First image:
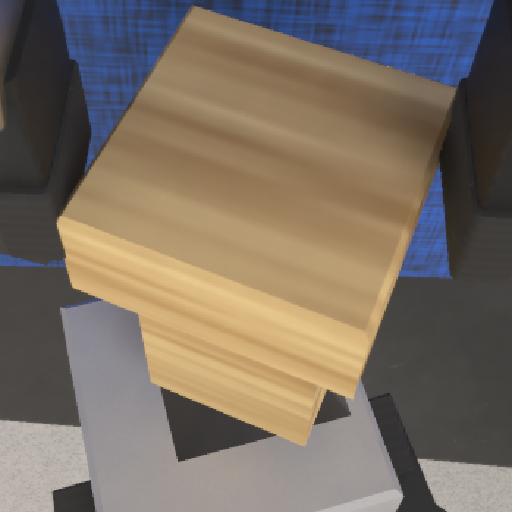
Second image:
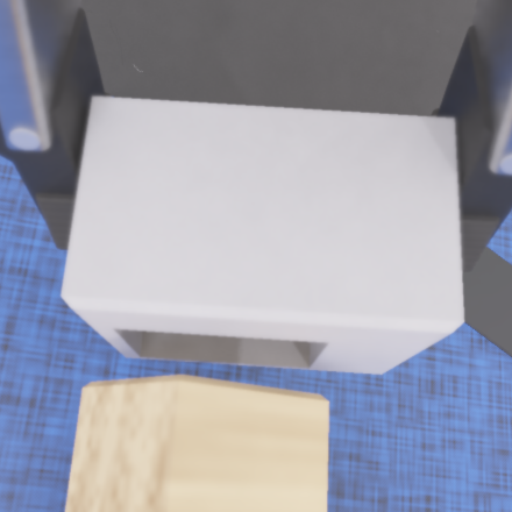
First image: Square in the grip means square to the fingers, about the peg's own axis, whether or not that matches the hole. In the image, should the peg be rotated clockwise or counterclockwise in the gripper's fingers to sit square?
counterclockwise
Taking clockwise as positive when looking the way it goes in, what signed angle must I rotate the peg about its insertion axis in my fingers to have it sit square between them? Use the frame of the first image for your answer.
-19.9°
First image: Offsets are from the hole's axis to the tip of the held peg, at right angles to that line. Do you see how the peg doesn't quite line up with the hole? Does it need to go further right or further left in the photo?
It needs to go further left.
